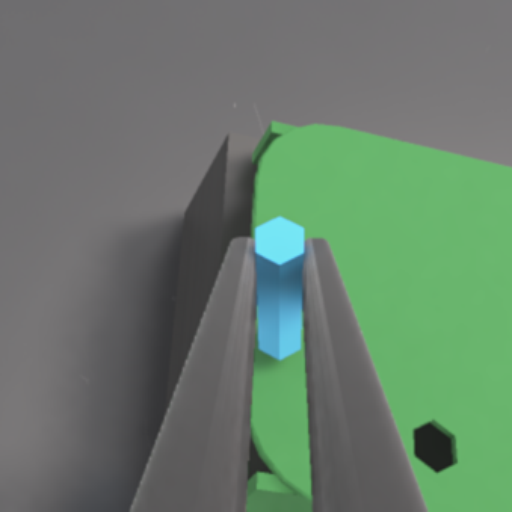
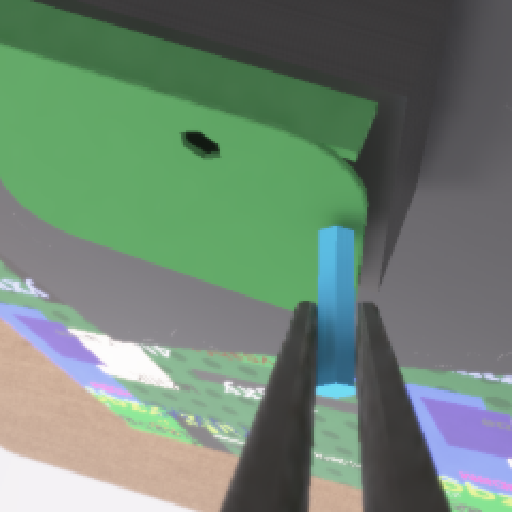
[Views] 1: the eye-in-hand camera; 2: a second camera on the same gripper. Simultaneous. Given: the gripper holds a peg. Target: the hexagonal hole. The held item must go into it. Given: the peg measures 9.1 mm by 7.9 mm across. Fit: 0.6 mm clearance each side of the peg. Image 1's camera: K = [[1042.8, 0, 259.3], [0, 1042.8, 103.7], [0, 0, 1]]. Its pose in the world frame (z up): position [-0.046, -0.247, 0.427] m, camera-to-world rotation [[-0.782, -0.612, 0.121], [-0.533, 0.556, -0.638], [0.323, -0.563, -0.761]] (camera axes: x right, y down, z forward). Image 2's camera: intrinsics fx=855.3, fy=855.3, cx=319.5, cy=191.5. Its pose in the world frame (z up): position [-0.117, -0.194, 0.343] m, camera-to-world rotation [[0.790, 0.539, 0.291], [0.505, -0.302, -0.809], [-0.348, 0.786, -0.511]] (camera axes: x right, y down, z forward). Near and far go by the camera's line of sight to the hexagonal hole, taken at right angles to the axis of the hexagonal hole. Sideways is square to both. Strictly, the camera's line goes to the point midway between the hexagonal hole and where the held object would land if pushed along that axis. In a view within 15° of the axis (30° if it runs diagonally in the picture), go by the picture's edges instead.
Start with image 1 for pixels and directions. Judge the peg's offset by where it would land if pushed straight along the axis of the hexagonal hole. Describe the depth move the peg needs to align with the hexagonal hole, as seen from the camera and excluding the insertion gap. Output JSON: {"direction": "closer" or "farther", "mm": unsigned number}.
{"direction": "farther", "mm": 12.8}
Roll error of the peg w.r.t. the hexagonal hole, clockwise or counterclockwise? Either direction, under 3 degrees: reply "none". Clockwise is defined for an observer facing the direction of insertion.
none
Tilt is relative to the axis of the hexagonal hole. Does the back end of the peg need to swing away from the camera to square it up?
Yes
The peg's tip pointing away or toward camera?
away
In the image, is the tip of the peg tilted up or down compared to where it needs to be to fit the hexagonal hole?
down
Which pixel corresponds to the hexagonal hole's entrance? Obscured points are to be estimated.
[435, 445]
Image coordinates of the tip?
[279, 337]
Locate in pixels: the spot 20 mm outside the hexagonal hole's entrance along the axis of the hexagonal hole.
[485, 410]
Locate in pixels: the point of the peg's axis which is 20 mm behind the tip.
[279, 287]
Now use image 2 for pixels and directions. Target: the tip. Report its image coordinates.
[336, 235]
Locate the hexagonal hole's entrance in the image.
[200, 145]
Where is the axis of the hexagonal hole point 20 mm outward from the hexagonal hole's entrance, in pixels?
[160, 217]
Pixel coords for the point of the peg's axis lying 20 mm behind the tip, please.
[336, 317]
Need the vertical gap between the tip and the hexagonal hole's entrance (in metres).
0.0027 m
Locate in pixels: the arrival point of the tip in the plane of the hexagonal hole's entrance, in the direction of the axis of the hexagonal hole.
[340, 225]
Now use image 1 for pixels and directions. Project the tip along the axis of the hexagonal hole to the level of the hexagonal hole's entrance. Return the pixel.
[274, 343]
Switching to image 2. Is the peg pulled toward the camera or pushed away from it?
pushed
